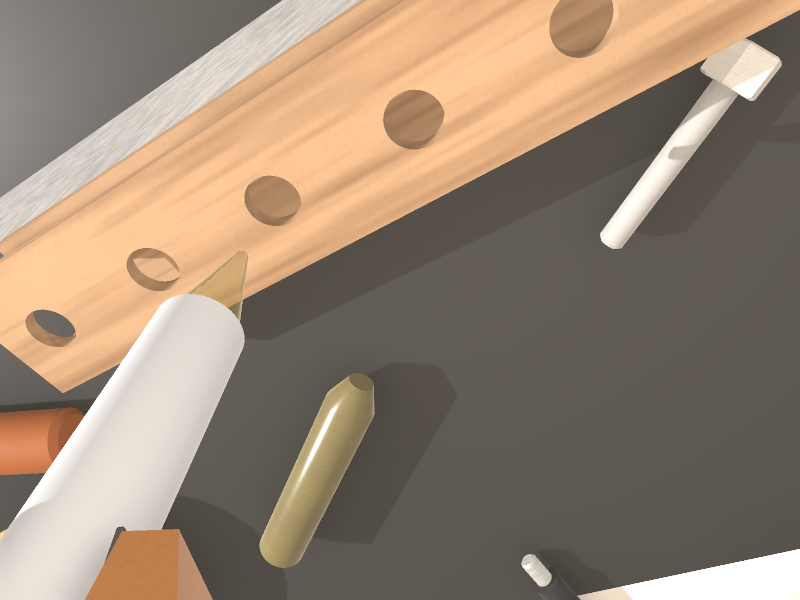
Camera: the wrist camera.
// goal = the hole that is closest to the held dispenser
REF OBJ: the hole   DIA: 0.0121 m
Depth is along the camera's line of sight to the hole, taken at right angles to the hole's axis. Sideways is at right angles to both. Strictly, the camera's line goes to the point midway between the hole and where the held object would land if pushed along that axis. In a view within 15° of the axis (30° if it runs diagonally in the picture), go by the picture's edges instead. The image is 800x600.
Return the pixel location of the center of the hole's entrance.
(272, 201)
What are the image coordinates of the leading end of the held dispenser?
(242, 256)
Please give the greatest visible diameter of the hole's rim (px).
58
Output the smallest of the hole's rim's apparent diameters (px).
49
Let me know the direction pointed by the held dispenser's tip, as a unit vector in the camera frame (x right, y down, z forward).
[0.08, -0.54, 0.84]
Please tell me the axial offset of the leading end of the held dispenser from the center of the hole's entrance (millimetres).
20.1
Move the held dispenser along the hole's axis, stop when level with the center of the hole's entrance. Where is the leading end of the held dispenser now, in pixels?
(262, 204)
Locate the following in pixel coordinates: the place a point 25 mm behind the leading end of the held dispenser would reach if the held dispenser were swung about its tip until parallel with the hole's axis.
(207, 344)
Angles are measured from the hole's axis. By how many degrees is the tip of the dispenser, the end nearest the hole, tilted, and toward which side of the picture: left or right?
4° to the right
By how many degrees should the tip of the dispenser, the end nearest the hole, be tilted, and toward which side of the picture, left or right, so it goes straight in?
4° to the left
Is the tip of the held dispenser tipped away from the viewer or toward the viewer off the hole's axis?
Away
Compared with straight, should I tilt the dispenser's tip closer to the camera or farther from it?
Closer to the camera.
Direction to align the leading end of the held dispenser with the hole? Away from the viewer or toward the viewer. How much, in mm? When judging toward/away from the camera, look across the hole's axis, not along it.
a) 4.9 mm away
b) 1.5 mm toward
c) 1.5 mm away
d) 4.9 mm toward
b
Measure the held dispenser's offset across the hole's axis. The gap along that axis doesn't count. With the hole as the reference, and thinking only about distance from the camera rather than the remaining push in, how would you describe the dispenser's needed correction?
Closer to the camera
